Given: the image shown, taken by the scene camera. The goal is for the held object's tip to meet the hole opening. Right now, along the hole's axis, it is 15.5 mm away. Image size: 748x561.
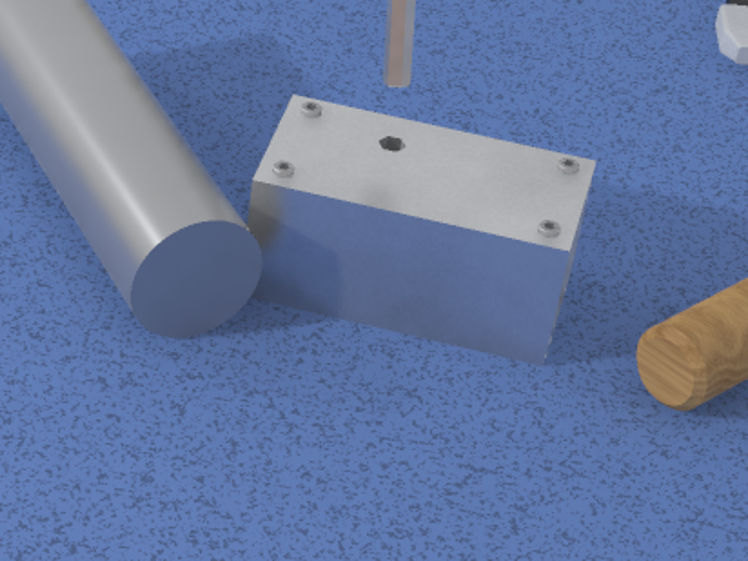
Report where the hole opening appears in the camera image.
(392, 143)
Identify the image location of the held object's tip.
(396, 85)
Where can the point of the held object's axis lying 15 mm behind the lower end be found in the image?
(400, 15)
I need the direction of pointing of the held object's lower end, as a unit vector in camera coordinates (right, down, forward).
[-0.02, 0.93, 0.38]
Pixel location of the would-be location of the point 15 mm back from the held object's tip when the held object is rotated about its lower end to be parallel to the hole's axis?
(406, 24)
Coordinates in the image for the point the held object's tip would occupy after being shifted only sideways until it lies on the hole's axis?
(402, 84)
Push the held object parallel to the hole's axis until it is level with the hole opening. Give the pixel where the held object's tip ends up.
(386, 145)
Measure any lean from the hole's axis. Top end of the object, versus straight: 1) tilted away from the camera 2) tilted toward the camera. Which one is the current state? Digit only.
1
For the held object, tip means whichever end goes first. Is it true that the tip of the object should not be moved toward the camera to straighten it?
Yes
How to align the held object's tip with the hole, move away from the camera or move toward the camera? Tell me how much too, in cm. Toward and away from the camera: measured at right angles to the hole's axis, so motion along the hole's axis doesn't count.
away, 0.1 cm
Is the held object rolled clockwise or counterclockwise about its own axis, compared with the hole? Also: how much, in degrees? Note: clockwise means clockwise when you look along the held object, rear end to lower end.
Hard to tell from this view: probably between 14 degrees clockwise and 15 degrees counterclockwise. I'd look again from closer, or from another side.
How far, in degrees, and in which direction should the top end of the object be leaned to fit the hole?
6° to the right
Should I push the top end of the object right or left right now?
Right
